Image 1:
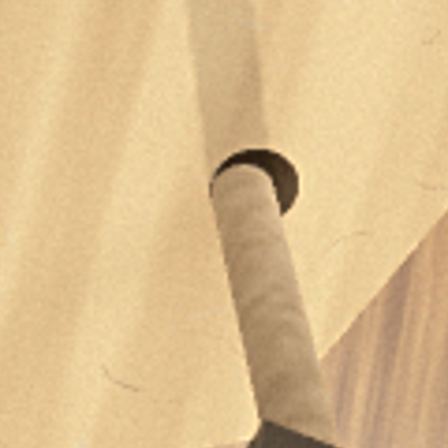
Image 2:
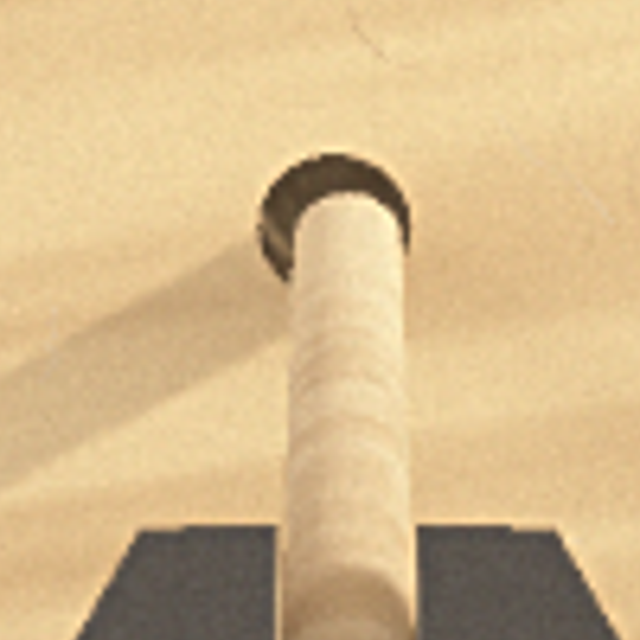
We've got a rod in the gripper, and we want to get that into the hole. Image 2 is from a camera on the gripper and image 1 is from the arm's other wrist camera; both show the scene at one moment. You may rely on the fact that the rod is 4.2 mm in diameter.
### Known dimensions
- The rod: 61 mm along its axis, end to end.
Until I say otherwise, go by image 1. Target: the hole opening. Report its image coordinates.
[254, 188]
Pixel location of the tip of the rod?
[241, 192]
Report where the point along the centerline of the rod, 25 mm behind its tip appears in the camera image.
[295, 414]
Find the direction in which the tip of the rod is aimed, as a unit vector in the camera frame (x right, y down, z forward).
[-0.15, -0.45, 0.88]
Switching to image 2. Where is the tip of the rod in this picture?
[347, 244]
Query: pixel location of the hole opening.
[334, 226]
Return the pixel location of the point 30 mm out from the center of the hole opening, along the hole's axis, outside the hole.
[332, 539]
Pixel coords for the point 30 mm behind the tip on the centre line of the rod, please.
[347, 560]
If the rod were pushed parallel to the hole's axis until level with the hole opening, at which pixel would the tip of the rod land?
[347, 243]
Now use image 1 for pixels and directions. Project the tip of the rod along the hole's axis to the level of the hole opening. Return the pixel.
[241, 191]
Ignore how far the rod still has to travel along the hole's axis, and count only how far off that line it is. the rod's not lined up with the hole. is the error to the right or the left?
to the left
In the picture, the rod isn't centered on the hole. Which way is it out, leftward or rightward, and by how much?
Leftward, 1 mm
